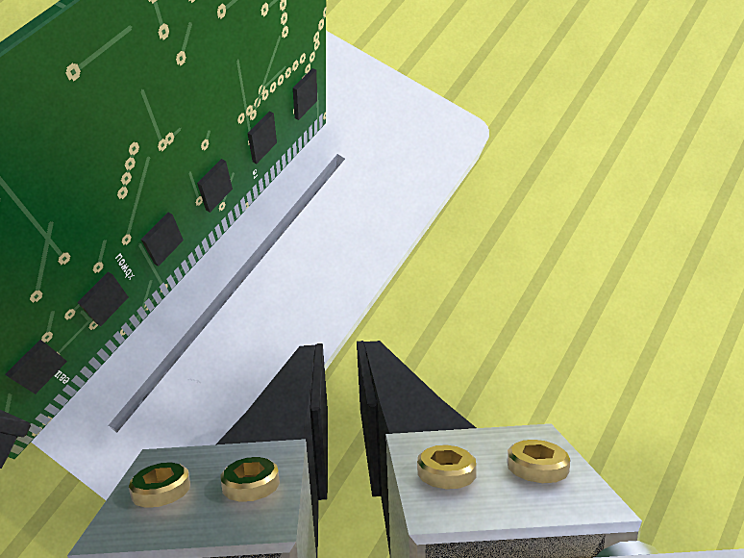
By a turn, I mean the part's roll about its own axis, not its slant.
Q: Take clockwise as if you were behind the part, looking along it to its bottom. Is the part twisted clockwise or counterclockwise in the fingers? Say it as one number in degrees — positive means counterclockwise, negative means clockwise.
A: -15

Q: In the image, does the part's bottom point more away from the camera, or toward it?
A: away
